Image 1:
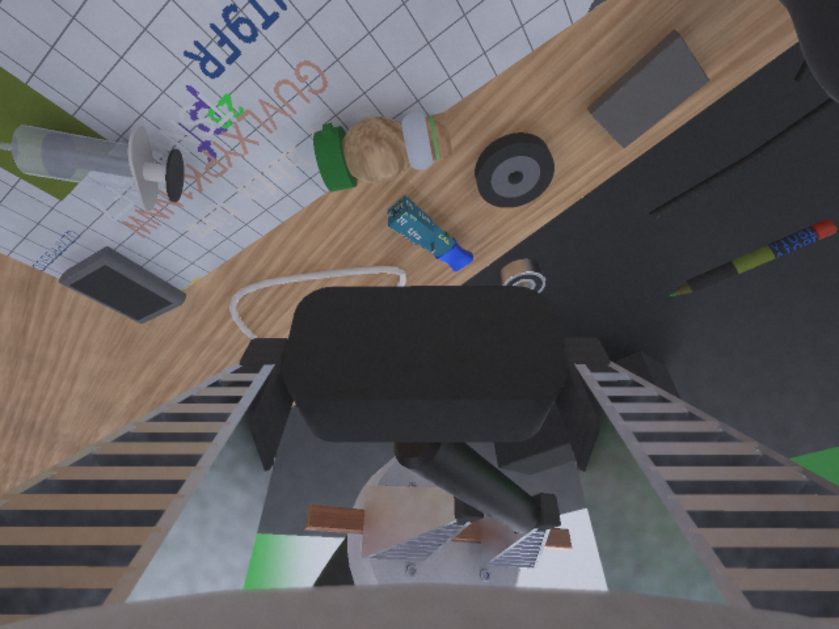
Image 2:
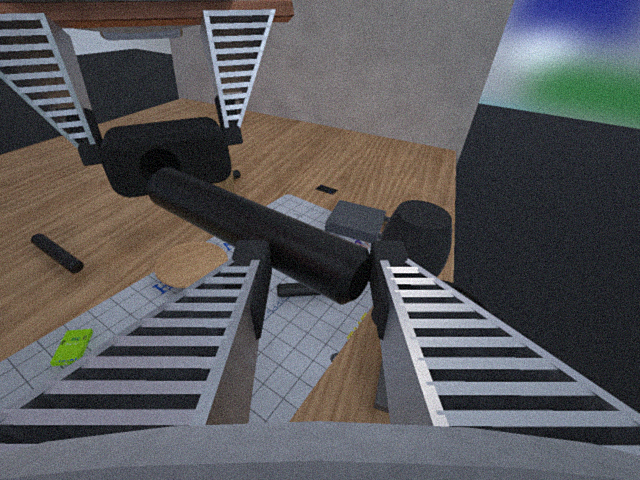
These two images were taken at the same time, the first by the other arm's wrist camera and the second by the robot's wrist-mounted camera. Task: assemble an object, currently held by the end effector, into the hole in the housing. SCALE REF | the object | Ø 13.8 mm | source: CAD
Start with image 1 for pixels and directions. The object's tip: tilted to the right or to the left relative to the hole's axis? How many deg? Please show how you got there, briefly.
Tip at (413, 437)
50 mm back along its center line: (492, 492)
If it were straight, that would be at (416, 494)
The difference has a component of 74.0 px to the right
At about 3.03 px/mm, that's 74.0 / 3.03 = 24.4 mm
Its back end leans asin(24.4 / 50) = 29° that way, so its tip points to the left
Final answer: Left, 29°
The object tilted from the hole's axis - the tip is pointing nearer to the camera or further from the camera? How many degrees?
Further, 4°
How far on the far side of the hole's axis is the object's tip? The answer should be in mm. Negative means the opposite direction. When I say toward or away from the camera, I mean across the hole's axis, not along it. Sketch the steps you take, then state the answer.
Image 1: tip at (413, 437), hole at (405, 392)
Image 2: tip at (164, 186), hole at (160, 167)
Let g be the gap along the axis, d the offset away from image 1's camera, and s the offset to the right in image 1
s ≈ 1.1 mm
In image 1 it looks 10.9 mm out along the axis: 0.46 g - 0.89 d + 0.01 s = 10.9
In image 2 it looks 6.3 mm out along the axis: 0.38 g + 0.92 d - 0.12 s = 6.3
Solving: g = 20.7 mm, d = -1.5 mm
Final answer: -1.5
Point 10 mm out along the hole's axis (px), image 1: (407, 413)
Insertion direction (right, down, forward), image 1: [-0.01, -0.61, -0.79]
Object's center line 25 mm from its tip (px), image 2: (210, 208)
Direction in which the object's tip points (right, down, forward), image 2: [-0.79, -0.35, 0.51]
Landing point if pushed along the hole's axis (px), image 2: (162, 163)
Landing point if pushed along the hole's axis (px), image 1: (411, 399)
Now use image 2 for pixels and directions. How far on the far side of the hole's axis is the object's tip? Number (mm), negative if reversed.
-1.7
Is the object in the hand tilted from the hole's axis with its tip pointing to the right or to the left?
Left
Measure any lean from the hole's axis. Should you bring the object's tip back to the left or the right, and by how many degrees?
The right, 29°
